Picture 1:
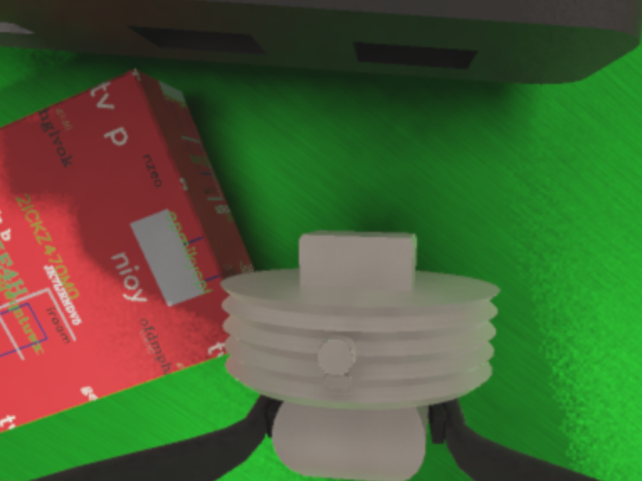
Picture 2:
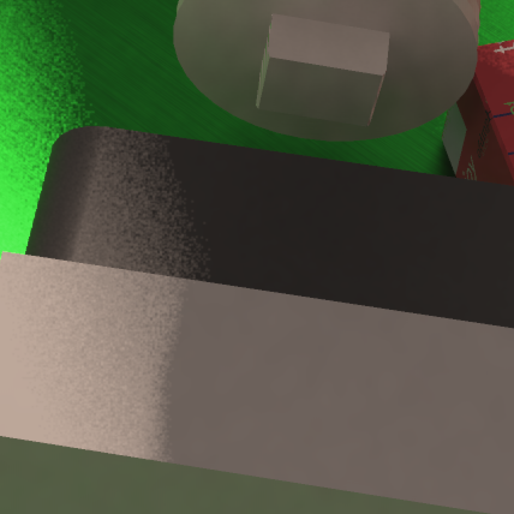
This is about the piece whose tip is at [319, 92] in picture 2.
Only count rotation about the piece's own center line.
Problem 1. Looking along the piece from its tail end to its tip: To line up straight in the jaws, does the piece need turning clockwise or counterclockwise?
clockwise
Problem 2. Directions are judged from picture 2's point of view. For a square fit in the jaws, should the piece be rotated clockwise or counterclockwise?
counterclockwise
